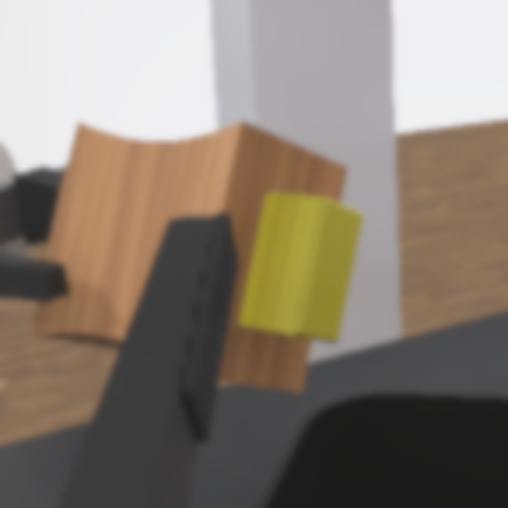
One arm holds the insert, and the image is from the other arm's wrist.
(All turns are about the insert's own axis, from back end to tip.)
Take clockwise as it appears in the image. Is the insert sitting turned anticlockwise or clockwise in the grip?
clockwise
